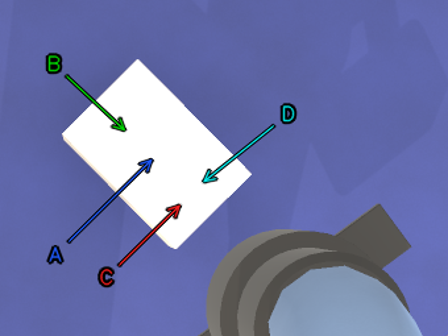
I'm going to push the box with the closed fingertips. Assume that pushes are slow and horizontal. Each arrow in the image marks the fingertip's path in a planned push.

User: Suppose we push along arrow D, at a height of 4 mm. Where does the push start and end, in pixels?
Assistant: From [273, 126] to [204, 181]

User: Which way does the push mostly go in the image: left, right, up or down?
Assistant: left

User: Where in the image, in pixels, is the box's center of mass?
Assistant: [154, 156]

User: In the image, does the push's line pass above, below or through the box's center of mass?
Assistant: Below it

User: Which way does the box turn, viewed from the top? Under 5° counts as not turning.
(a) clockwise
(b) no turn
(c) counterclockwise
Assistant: a
